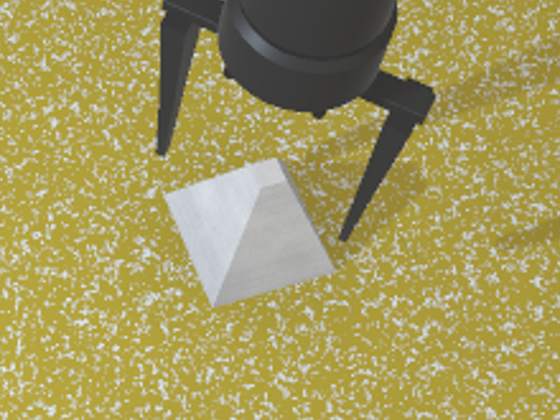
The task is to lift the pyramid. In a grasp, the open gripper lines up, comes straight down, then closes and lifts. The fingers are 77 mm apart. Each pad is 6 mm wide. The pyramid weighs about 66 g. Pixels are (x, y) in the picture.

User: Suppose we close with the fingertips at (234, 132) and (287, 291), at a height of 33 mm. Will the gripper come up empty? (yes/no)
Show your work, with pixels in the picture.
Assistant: Way in: clear.
The fingers overlap it by 20 mm from their tips.
Width at the pads: 29 mm
Once gripped, the pads press on it about 25° from head-on.
Weight: about 66 g
Center of mass: (254, 215), 2 mm horizontally from the middle of where it's gripped
The pads can hold that.
Answer: no
